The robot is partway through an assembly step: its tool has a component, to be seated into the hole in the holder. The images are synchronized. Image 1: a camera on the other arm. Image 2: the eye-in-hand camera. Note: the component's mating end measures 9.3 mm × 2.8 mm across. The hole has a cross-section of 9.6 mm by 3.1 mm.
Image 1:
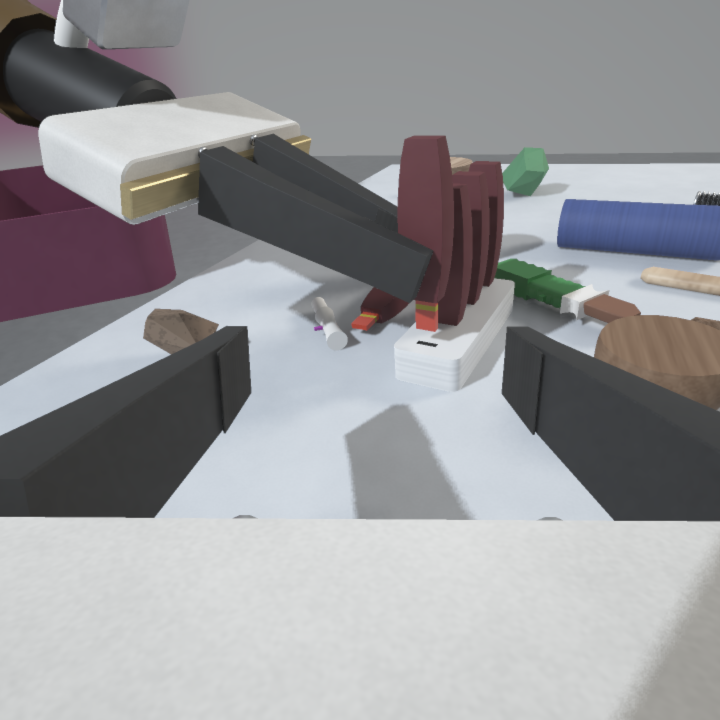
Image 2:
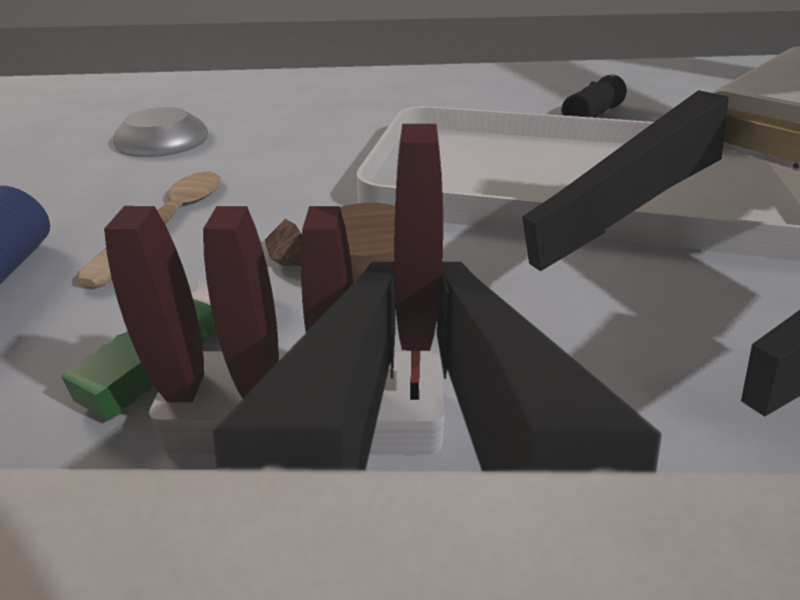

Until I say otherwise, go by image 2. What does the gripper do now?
It's lined up and straight, so guide it straight in.

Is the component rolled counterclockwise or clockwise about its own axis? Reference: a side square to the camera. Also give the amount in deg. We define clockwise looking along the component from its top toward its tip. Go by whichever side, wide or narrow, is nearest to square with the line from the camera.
counterclockwise, 2 deg
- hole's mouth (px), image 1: (427, 343)
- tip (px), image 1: (426, 329)
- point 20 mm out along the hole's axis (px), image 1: (426, 303)
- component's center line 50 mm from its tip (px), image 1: (425, 215)
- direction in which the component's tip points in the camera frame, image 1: [0.07, 0.86, 0.51]
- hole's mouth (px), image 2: (414, 389)
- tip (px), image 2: (414, 372)
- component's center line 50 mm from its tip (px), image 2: (417, 237)
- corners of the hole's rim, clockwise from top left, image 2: (409, 378), (418, 378), (419, 399), (410, 399)
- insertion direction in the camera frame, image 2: [0.00, 0.80, 0.60]
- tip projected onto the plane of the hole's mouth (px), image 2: (414, 389)
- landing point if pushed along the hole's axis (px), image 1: (427, 343)

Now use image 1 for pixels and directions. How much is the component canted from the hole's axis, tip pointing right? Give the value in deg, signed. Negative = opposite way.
0
